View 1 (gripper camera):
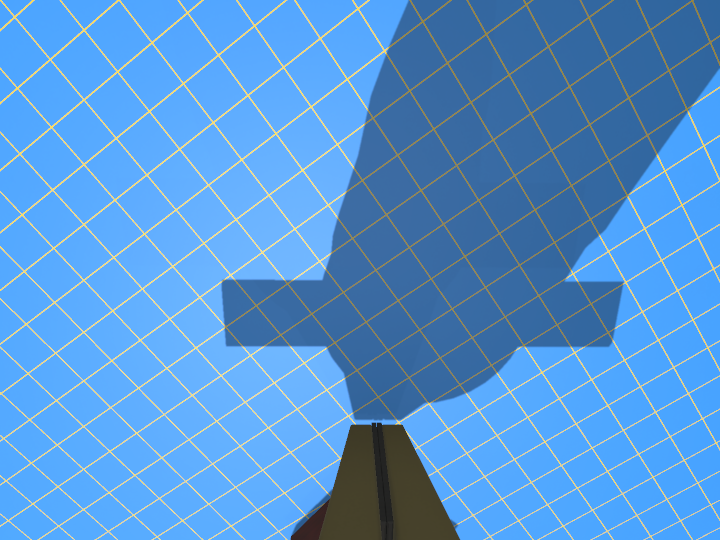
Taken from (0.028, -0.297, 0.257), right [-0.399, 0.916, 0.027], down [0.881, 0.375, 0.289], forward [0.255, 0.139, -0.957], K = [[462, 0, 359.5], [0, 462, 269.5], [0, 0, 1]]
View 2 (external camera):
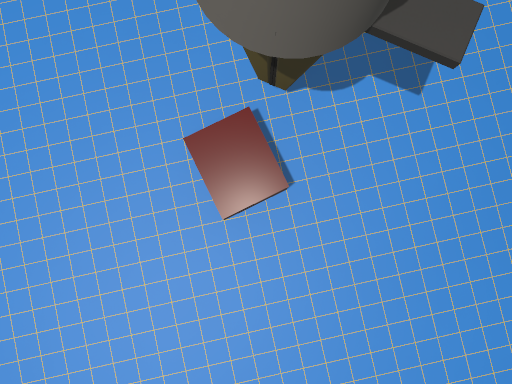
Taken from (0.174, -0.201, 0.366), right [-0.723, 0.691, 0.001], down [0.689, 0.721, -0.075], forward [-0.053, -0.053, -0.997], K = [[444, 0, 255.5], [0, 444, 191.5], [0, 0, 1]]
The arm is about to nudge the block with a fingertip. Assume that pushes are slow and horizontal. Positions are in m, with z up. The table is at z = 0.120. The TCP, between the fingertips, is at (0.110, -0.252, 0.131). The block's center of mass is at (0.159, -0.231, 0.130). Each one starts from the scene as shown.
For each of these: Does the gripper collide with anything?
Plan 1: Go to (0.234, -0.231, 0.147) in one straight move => Yes
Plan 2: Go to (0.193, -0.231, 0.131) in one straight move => Yes
